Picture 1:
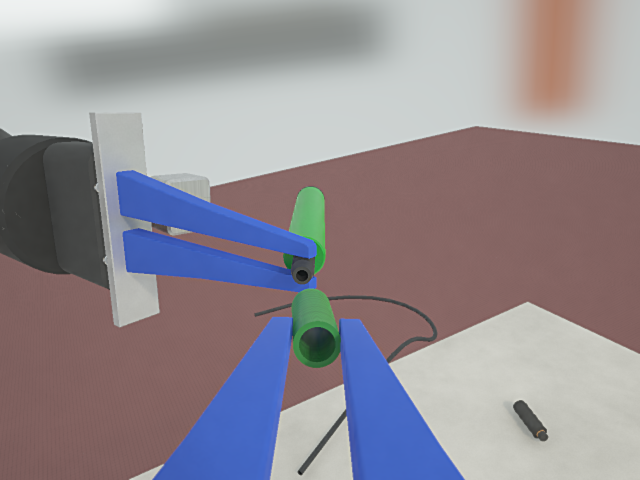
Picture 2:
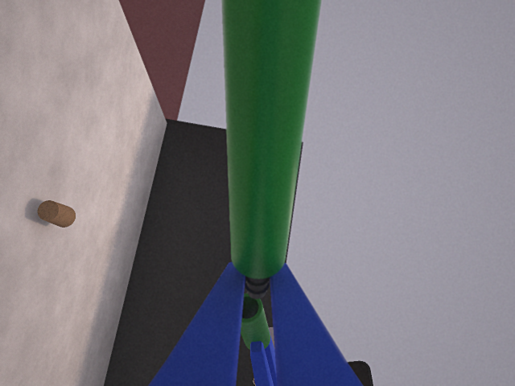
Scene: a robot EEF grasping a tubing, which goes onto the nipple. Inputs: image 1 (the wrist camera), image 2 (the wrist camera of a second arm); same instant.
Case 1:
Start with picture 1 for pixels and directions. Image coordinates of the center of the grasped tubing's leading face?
(310, 306)
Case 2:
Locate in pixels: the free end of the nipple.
(302, 275)
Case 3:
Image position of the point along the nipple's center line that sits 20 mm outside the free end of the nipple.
(299, 300)
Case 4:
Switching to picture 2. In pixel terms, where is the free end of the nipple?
(256, 290)
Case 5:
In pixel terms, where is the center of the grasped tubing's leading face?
(247, 307)
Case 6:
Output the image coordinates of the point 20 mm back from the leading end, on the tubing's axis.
(254, 328)
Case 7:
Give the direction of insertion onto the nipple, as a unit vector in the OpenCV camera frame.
[0.03, -0.68, -0.73]
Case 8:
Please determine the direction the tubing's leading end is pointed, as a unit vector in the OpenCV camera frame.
[-0.12, -0.63, -0.77]
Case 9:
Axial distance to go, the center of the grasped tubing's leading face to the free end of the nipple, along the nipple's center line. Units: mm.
18 mm
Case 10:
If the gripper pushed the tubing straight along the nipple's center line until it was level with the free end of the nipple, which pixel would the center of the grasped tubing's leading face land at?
(247, 281)
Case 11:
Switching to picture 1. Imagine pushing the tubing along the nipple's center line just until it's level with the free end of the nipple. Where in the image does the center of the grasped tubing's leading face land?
(312, 284)
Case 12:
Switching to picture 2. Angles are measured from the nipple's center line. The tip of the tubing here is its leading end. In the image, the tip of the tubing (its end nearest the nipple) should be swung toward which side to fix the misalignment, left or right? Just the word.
right
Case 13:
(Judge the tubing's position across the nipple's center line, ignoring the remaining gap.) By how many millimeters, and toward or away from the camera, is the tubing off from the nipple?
3 mm away from the camera.
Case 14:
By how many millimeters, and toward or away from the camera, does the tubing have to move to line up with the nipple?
3 mm toward the camera.
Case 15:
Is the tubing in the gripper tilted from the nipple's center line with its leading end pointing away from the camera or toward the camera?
Toward
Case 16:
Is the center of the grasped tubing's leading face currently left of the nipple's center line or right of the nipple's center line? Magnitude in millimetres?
3 mm left
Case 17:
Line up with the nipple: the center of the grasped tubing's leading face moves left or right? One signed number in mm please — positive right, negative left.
3
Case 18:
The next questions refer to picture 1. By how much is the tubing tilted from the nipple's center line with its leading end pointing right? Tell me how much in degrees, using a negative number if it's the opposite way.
-3
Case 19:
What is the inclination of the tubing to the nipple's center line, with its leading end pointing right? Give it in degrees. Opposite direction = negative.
-3
